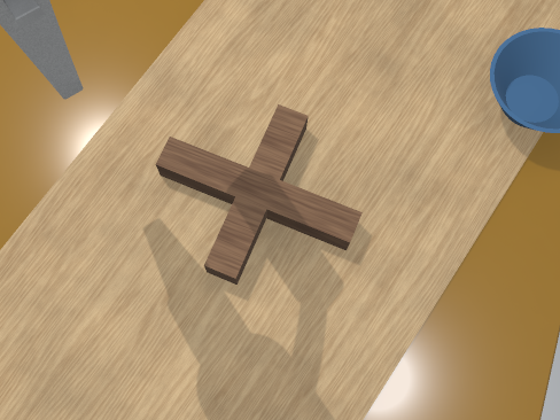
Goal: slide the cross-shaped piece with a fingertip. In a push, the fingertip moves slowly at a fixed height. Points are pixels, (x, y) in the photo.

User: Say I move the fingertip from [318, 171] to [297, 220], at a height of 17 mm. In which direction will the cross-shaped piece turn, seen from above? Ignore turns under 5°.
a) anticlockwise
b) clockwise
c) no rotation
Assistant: b
